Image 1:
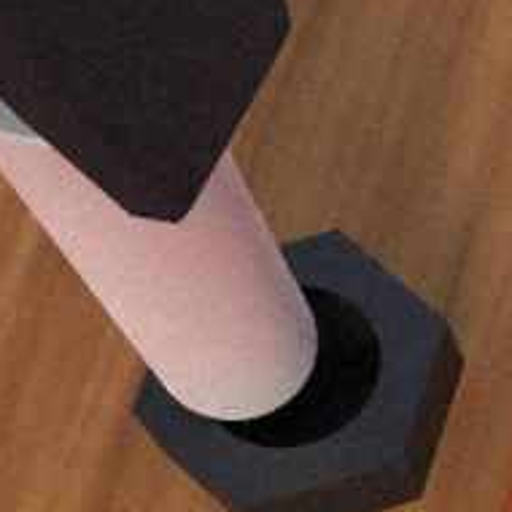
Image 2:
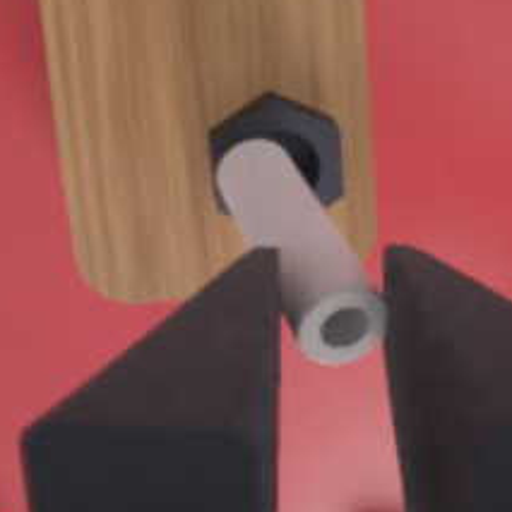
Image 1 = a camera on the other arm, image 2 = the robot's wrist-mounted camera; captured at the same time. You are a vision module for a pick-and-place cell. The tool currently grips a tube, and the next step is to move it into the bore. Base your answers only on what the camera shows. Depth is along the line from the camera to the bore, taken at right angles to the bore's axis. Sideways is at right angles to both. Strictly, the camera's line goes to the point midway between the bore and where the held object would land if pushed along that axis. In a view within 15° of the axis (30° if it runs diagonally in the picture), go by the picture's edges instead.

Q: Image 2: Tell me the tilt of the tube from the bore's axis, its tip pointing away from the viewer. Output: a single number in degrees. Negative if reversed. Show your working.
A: If it were straight, the tube would be seen about 22° from end-on
It's seen about 31° from end-on
Its tail end leans 31 - 22 = 9° away from the viewer, so its tip points toward the viewer
So: -9

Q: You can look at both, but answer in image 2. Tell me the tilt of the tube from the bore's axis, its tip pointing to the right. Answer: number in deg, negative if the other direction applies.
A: -6

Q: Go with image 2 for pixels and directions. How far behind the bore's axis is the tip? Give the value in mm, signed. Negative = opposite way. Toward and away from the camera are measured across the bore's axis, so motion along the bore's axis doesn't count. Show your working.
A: Image 2: tip at (254, 173), bore at (278, 170)
Image 1: tip at (234, 342), bore at (289, 365)
Let g be the gap along the axis, d the offset away from image 2's camera, and s the offset to the right in image 2
s ≈ -4.3 mm
In image 2 it looks -0.9 mm out along the axis: 0.38 g + 0.93 d + 0.03 s = -0.9
In image 1 it looks 3.7 mm out along the axis: 0.56 g - 0.7 d - 0.45 s = 3.7
Solving: g = 1.4 mm, d = -1.4 mm
So: -1.4

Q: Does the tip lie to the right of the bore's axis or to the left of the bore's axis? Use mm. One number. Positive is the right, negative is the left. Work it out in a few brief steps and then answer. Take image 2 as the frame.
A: Tip at (254, 173), bore at (278, 170)
Gap along the axis ≈ 1.4 mm
Pushed straight in, it lands at (253, 170)
Its miss has a component of 24.1 px to the left
Scale that way ≈ 5.6 px/mm
Offset = 24.1 / 5.6 = 4.3 mm
So: -4.3
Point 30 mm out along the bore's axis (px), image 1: (154, 147)
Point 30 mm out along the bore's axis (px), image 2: (304, 239)
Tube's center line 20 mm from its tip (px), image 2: (286, 228)
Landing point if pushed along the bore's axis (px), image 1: (240, 351)

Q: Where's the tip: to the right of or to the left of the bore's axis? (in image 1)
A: Left

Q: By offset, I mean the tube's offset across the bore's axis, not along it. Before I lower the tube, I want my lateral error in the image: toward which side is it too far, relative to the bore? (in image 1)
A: The left.
